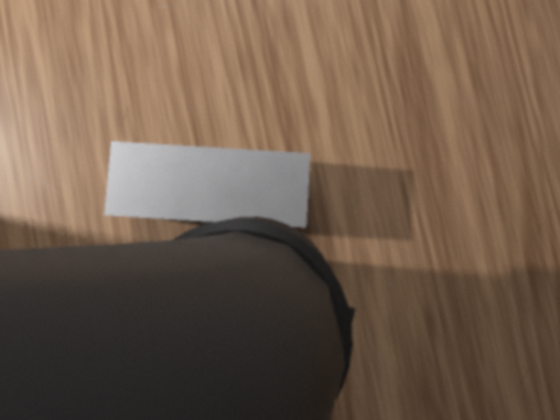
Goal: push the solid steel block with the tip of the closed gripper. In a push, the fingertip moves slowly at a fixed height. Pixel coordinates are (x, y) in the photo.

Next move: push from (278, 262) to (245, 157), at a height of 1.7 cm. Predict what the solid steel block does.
It slides, and turns counterclockwise by about 45° (seen from above).
